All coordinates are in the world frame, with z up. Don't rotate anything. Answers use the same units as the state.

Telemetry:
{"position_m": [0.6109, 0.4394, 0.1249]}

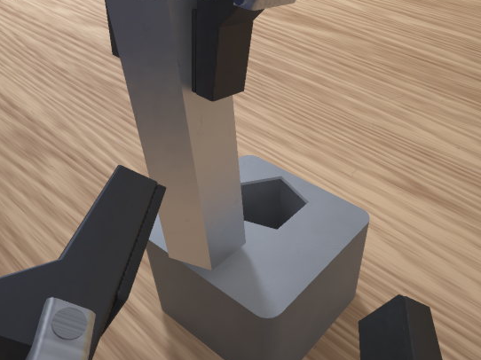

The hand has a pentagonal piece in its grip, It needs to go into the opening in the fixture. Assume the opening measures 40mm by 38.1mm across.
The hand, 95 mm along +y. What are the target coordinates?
[0.6109, 0.5344, 0.1249]
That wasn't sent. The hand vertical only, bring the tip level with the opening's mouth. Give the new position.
[0.6109, 0.4394, 0.1219]
